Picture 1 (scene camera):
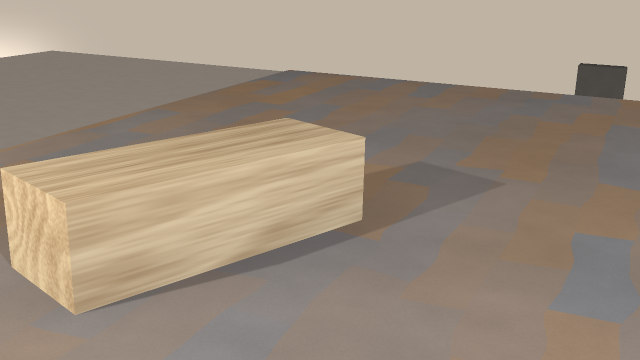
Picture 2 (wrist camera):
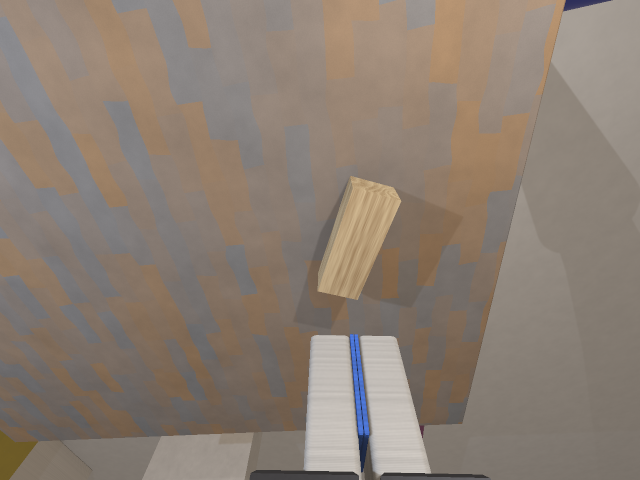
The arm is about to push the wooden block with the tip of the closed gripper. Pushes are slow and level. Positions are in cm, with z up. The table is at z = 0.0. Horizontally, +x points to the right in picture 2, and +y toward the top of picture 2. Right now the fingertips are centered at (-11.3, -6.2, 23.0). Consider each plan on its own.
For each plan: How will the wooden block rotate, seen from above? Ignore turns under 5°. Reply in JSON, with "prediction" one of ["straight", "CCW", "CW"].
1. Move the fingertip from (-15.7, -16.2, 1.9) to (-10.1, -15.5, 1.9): {"prediction": "CCW"}
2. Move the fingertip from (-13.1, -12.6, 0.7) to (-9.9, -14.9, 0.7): {"prediction": "CCW"}
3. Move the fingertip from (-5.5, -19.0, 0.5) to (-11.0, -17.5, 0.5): {"prediction": "CW"}
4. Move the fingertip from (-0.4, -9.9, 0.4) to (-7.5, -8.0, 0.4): {"prediction": "CCW"}
